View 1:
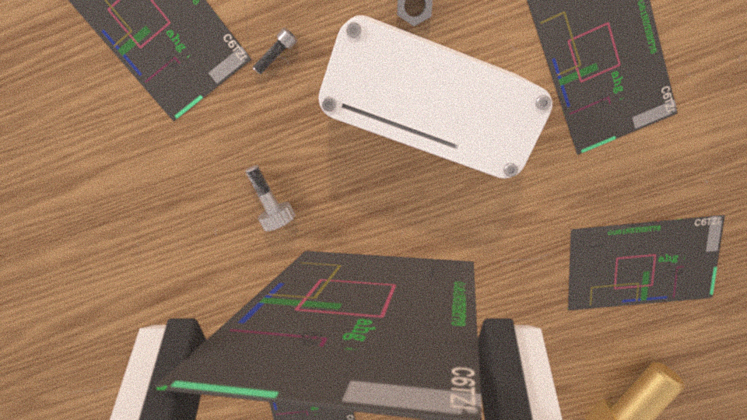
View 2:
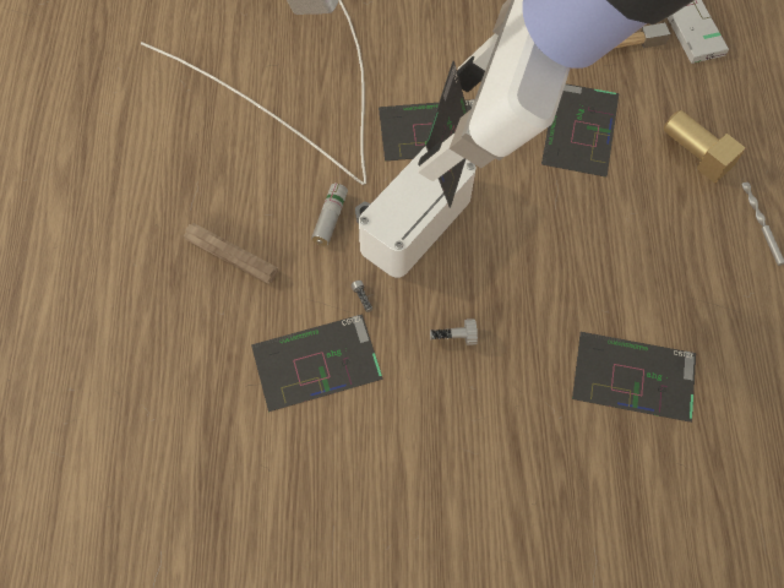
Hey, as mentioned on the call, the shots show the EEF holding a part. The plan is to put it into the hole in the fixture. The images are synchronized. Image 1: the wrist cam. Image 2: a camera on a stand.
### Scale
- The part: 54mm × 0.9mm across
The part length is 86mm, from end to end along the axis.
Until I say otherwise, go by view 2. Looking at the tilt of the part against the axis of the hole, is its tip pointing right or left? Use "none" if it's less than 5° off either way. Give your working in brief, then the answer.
Tip at (461, 170)
50 mm back along its center line: (449, 133)
If it were straight, that would be at (468, 124)
The difference has a component of 17.8 px left
At about 1.68 px/mm, that's 17.8 / 1.68 = 10.6 mm
Its back end leans asin(10.6 / 50) = 12° that way, so its tip points right
So: right

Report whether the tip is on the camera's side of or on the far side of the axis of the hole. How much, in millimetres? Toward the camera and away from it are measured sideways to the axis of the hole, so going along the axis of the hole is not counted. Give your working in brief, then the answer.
View 2: tip at (461, 170), hole at (425, 213)
View 1: tip at (387, 257), hole at (400, 126)
Let g be the gap along the axis, d the offset away from view 2's camera, and s the offset to the right in view 2
s ≈ 21.5 mm
In view 2 it looks 29.8 mm out along the axis: 0.51 g + 0.86 d - 0.03 s = 29.8
In view 1 it looks -12.7 mm across the axis (right is positive): 1.0 d - 0.02 s = -12.7
Solving: g = 80.4 mm, d = -12.3 mm
So: camera's side, 12.3 mm

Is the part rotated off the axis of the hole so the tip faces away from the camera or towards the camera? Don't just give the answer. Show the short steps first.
Tip at (461, 170)
50 mm back along its center line: (449, 133)
If it were straight, that would be at (468, 124)
The difference has a component of 8.8 px towards the camera
At about 1.38 px/mm, that's 8.8 / 1.38 = 6.4 mm
Its back end leans asin(6.4 / 50) = 7° that way, so its tip points away from the camera
So: away

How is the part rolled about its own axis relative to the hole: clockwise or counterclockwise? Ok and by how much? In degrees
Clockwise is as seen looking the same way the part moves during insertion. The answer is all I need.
counterclockwise, 20°
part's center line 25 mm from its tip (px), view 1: (374, 282)
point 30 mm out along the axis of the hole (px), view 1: (404, 143)
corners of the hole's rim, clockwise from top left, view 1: (343, 103), (458, 145), (456, 149), (341, 107)
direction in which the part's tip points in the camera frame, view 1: [0.17, -0.19, 0.97]
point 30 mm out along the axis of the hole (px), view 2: (427, 192)
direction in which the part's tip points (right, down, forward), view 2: [0.22, 0.32, 0.92]
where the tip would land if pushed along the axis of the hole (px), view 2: (452, 231)
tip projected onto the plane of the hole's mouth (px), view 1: (383, 177)

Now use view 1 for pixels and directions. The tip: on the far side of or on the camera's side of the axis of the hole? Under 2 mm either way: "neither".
far side

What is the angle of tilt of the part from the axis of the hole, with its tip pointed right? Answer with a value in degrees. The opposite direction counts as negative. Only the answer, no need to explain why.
8

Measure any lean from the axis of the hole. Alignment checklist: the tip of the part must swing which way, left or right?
left
